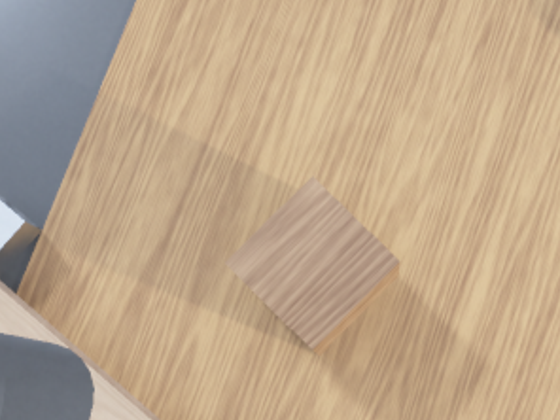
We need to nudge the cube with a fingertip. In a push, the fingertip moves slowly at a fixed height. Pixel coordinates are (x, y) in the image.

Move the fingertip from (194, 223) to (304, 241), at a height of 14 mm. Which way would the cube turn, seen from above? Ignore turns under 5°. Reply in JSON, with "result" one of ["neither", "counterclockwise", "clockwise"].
{"result": "clockwise"}
